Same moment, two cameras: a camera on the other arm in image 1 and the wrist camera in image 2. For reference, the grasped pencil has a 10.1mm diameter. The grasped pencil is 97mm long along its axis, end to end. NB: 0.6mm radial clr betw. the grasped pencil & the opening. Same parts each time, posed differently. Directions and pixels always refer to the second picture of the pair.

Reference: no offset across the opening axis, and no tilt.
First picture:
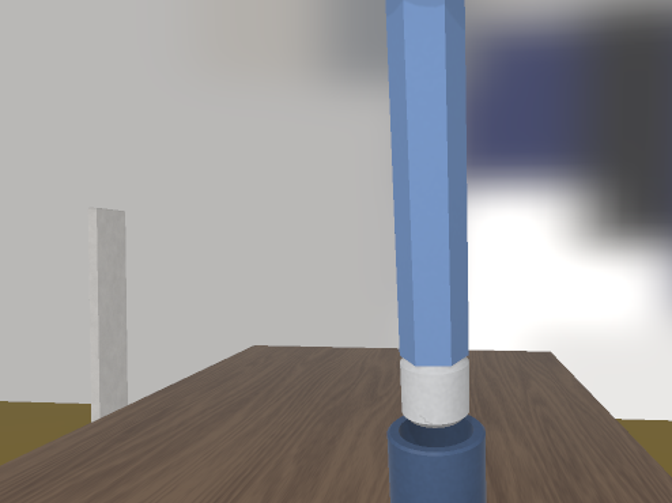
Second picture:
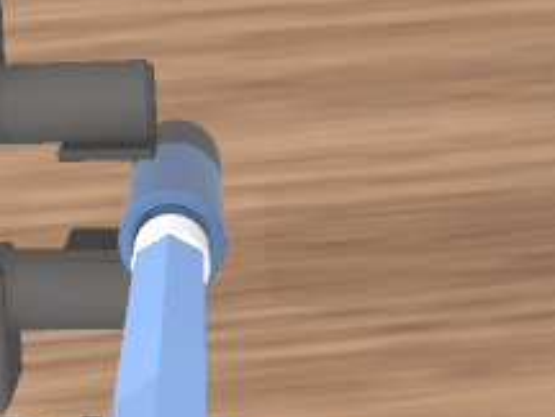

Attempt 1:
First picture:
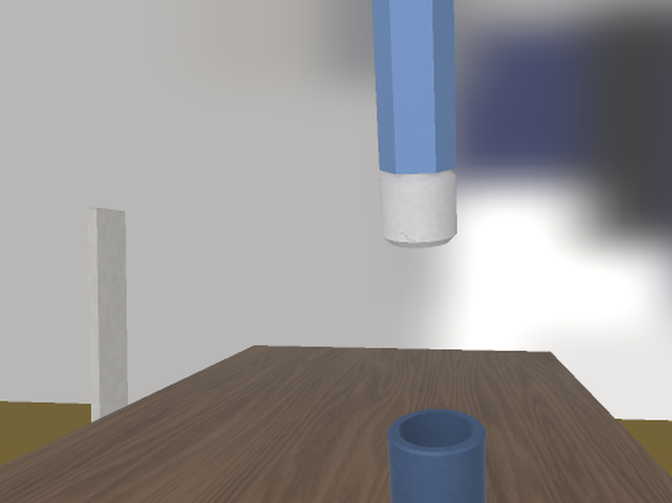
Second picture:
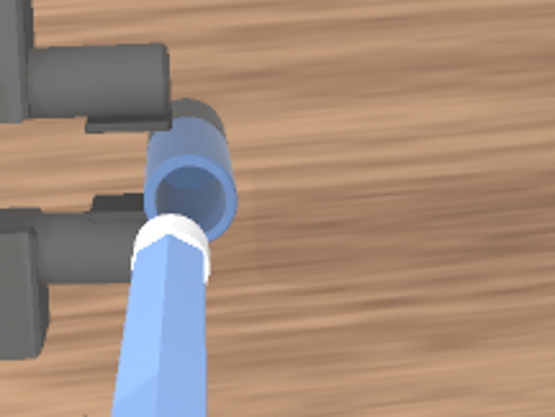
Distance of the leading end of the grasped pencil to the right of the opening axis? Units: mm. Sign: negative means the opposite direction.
-3.0
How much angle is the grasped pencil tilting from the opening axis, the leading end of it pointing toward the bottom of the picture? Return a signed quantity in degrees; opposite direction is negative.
0
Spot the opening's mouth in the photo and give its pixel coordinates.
[190, 201]

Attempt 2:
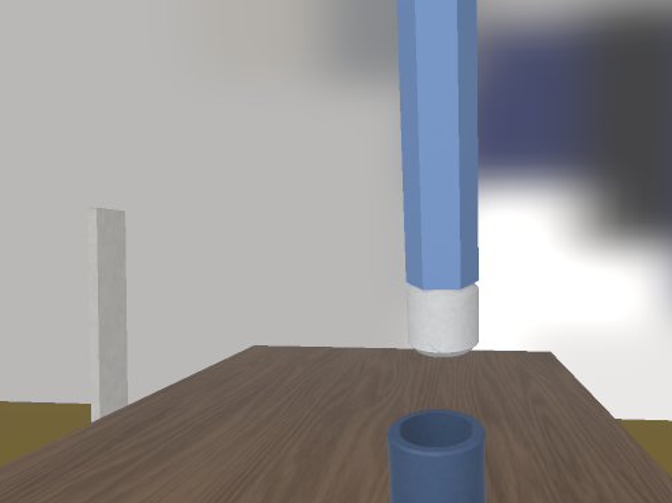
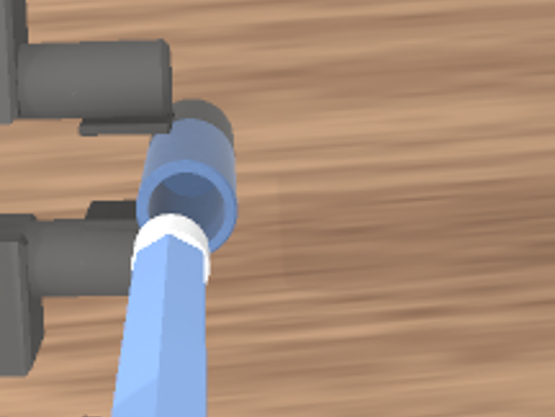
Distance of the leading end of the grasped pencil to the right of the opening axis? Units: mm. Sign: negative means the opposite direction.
-1.6
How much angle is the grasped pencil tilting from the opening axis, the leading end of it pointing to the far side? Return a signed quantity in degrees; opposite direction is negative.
0
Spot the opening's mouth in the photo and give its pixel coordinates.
[186, 210]

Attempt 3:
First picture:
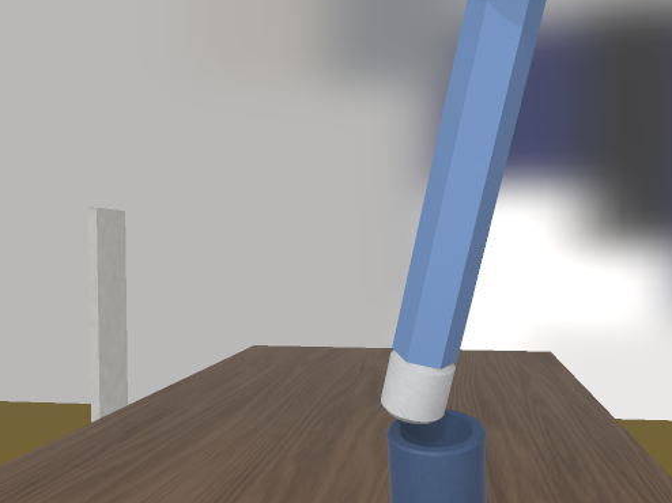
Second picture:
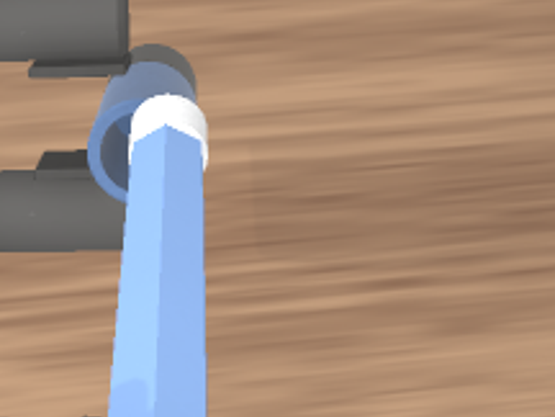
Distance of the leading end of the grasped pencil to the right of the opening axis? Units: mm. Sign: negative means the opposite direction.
3.7
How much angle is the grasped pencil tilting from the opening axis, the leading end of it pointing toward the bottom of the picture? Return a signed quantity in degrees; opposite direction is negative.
-14
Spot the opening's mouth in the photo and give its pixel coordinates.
[141, 153]

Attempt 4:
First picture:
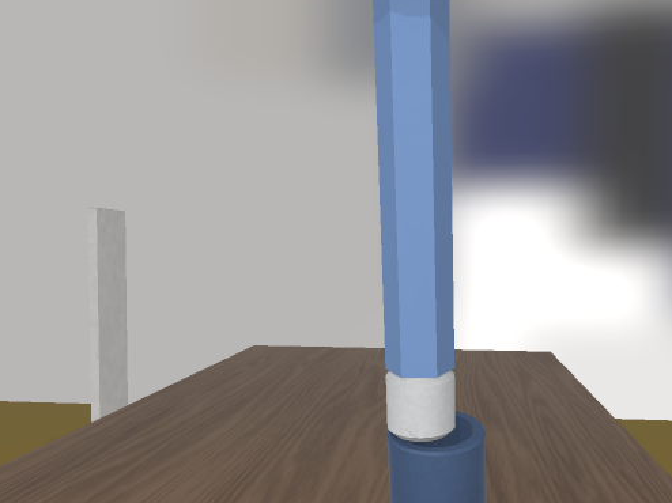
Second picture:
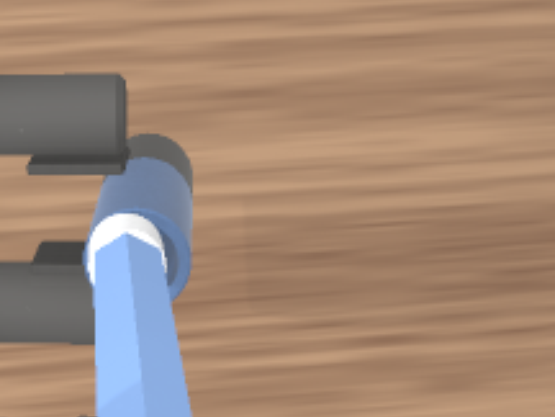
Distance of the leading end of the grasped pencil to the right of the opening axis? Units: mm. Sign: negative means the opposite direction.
-1.9
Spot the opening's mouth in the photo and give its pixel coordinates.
[137, 261]
